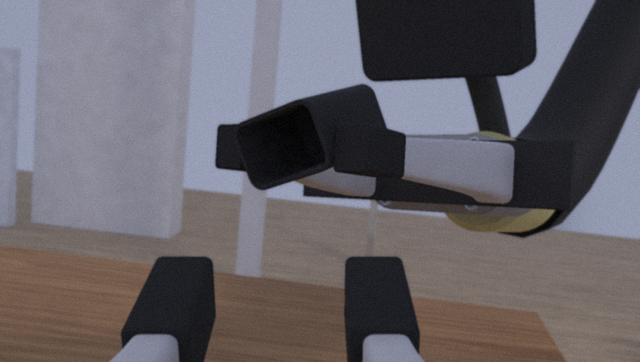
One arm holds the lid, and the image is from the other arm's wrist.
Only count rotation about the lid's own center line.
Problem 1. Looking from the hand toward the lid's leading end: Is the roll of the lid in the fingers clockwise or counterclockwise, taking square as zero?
clockwise

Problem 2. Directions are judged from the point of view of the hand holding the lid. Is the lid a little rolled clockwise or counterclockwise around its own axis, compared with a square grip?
clockwise
